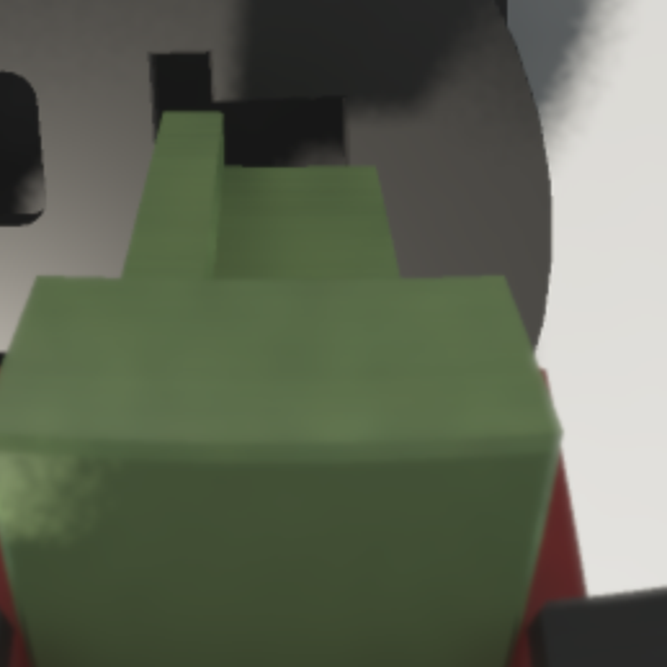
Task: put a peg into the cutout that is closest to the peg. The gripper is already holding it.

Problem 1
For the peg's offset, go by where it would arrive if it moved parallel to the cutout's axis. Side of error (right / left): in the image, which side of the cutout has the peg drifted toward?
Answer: Right
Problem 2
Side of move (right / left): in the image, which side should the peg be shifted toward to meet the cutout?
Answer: Left
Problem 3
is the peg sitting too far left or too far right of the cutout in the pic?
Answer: too far right
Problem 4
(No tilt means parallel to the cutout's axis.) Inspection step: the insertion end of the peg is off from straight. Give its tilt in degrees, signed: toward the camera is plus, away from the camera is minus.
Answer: 8.0°
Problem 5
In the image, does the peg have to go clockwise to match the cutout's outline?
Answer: No.
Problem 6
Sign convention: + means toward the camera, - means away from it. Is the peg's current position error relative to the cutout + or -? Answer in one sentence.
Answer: The error is -.
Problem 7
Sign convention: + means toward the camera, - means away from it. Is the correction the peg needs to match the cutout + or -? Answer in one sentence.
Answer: The correction is +.
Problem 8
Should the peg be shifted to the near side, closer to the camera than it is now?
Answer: Yes
